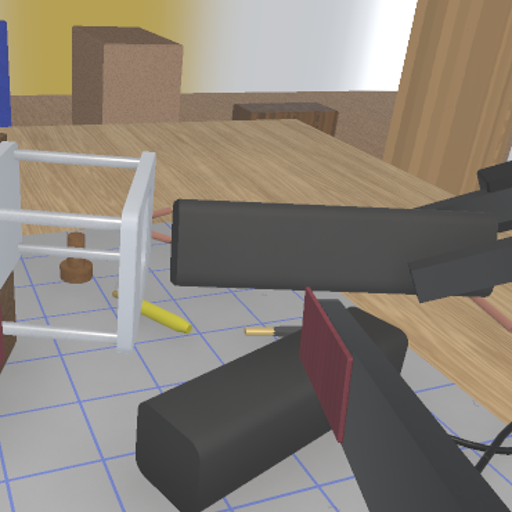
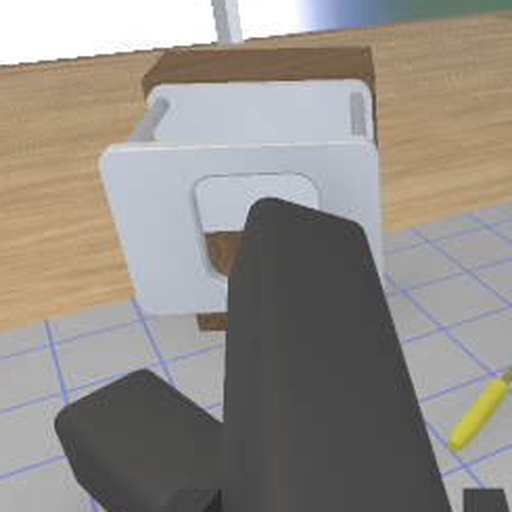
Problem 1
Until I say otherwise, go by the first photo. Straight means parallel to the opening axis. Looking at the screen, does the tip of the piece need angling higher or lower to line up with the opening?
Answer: Higher
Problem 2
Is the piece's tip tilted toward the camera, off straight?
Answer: Yes.
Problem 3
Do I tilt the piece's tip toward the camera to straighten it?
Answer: No.
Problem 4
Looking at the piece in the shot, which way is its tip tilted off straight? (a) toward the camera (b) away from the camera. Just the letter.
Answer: a
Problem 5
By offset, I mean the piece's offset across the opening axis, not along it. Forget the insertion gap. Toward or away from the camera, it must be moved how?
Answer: Toward the camera
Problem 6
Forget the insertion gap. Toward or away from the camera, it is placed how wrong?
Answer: Too far away from the camera
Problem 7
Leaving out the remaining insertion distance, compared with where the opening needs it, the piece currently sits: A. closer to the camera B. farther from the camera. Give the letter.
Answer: B
